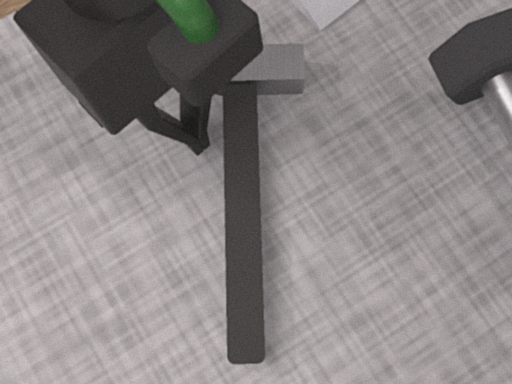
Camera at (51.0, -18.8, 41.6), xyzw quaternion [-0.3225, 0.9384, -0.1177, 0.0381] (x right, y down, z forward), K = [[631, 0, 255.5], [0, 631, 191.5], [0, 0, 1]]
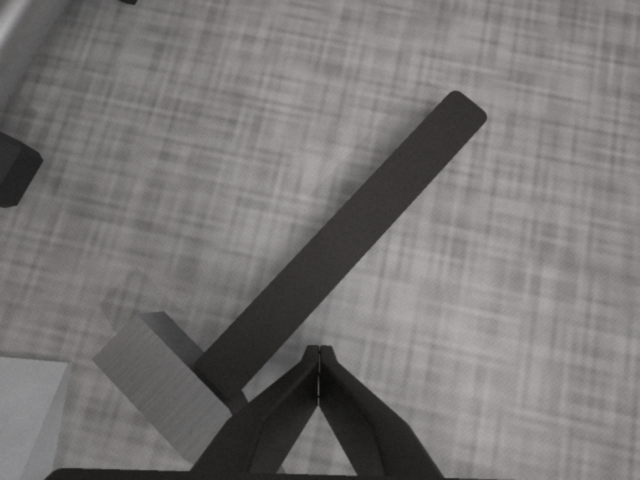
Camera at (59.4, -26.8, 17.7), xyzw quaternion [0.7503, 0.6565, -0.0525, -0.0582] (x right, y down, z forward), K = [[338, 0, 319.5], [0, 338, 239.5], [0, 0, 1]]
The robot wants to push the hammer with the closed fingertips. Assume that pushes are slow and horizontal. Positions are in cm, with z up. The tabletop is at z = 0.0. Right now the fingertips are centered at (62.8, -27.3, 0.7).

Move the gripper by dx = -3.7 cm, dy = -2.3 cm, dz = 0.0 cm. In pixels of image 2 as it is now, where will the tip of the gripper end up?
(264, 295)

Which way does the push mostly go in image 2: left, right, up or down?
up

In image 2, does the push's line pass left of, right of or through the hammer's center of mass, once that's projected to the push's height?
Right of it

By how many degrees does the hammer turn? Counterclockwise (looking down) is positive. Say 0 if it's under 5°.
28

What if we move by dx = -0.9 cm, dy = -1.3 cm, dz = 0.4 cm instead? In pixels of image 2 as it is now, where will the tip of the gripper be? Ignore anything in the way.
(289, 352)

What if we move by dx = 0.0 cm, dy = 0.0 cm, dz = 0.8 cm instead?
(319, 370)

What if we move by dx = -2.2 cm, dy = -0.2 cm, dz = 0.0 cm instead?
(308, 319)
